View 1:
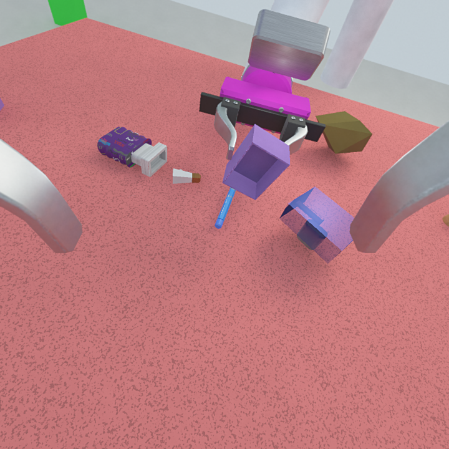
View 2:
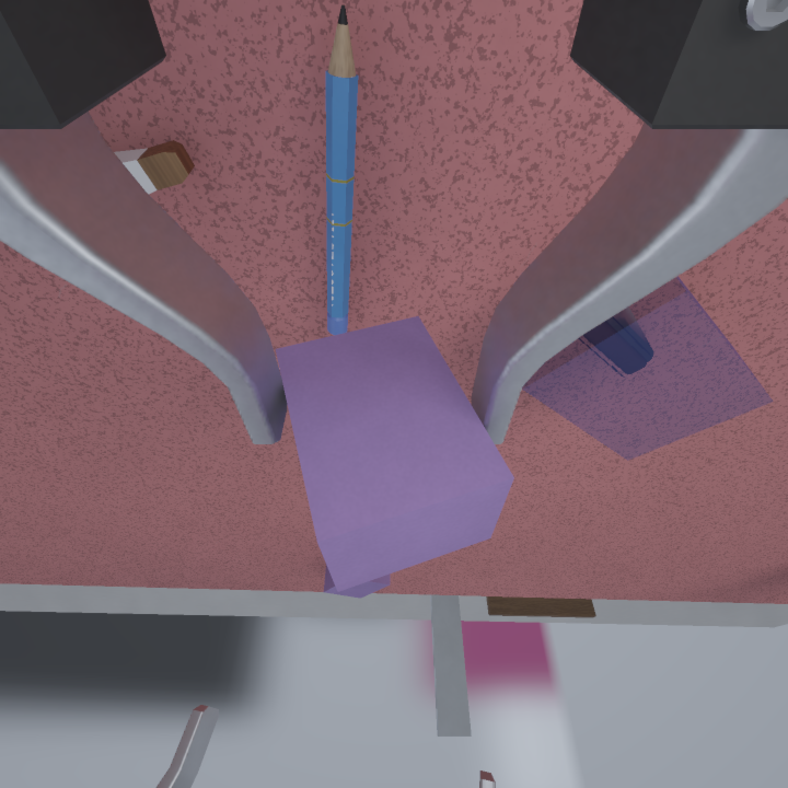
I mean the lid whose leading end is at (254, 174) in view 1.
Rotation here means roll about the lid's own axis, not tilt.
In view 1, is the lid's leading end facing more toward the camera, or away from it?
Toward
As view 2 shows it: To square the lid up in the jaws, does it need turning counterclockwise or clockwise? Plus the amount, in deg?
18° clockwise
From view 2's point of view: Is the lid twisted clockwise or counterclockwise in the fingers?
Counterclockwise
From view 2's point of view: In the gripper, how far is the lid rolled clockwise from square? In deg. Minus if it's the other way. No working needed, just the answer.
-18
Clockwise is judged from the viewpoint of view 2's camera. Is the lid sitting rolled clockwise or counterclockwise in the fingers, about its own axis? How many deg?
18° counterclockwise
